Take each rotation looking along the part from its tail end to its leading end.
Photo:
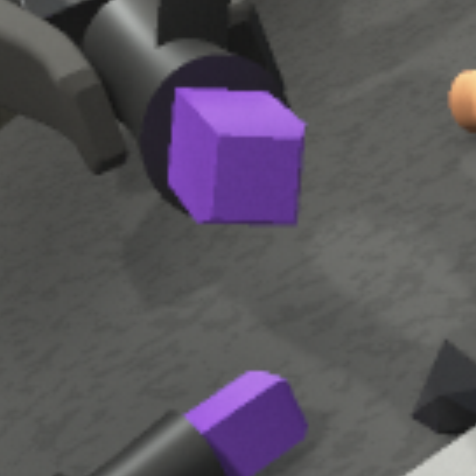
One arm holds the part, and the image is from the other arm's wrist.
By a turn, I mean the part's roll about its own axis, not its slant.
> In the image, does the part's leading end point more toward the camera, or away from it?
Toward
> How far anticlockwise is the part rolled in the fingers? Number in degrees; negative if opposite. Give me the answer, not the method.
+26.0
